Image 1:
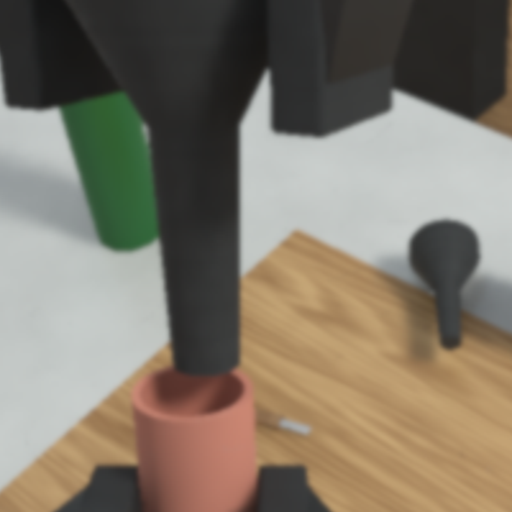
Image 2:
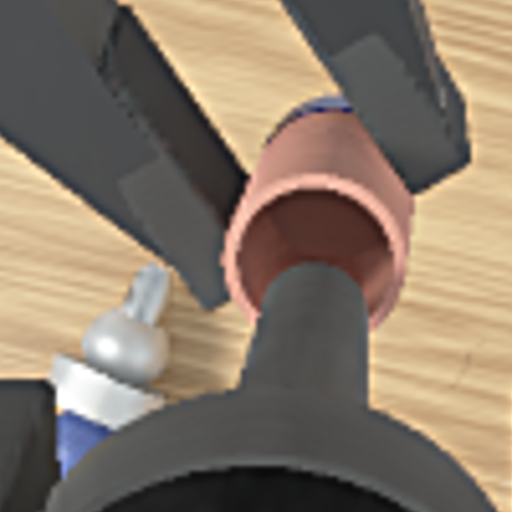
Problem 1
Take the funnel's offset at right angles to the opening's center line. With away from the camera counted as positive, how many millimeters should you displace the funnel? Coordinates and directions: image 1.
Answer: -3.4 mm
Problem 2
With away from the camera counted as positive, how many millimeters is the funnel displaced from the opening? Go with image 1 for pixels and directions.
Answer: 3.4 mm
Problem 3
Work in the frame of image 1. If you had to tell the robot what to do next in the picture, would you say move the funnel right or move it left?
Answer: I'd say move it left.
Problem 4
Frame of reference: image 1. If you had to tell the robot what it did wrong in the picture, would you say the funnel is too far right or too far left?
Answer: I'd say it's too far right.
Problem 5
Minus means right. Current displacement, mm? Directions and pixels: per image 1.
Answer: -2.4 mm
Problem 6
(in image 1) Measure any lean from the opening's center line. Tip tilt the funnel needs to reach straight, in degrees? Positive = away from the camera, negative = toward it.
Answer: +3°
